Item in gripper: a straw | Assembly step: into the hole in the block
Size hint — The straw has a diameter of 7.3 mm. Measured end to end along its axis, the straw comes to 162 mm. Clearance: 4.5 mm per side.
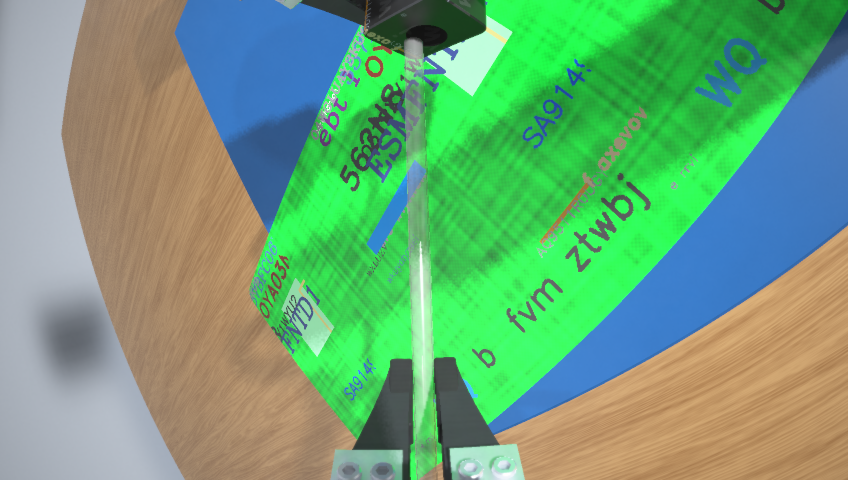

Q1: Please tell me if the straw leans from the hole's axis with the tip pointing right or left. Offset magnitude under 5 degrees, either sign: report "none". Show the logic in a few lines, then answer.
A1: Tip at (413, 42)
50 mm back along its center line: (416, 161)
If it were straight, that would be at (409, 163)
The difference has a component of 7.4 px right
At about 2.83 px/mm, that's 7.4 / 2.83 = 2.6 mm
Its back end leans asin(2.6 / 50) = 3° that way, so its tip points left
Final answer: none
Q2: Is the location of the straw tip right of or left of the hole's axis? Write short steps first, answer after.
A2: Tip at (413, 42), hole at (426, 36)
Gap along the axis ≈ 2.9 mm
Pushed straight in, it lands at (413, 36)
Its miss has a component of 13.0 px left
Scale that way ≈ 2.56 px/mm
Offset = 13.0 / 2.56 = 5.1 mm
Final answer: left
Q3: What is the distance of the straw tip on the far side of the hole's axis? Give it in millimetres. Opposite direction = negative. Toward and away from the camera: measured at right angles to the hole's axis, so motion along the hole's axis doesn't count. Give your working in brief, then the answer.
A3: Tip at (413, 42), hole at (426, 36)
Gap along the axis ≈ 2.9 mm
Pushed straight in, it lands at (413, 36)
Its miss has a component of 0.8 px farther from the camera
Scale that way ≈ 1.31 px/mm
Offset = 0.8 / 1.31 = 0.6 mm
Final answer: +0.6
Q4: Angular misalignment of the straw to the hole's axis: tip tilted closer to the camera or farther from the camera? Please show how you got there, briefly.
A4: If it were straight, the straw would be seen about 59° from end-on
It's seen about 56° from end-on
Its back end leans 59 - 56 = 3° closer to the camera, so its tip points farther from the camera
Final answer: farther
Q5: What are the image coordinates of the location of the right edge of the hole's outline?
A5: (447, 36)
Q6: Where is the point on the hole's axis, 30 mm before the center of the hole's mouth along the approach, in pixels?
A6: (425, 104)
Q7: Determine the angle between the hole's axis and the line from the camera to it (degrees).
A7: 58
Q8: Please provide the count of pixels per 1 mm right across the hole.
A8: 2.6
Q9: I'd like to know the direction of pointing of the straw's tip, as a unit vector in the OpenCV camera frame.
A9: [-0.03, -0.99, 0.15]
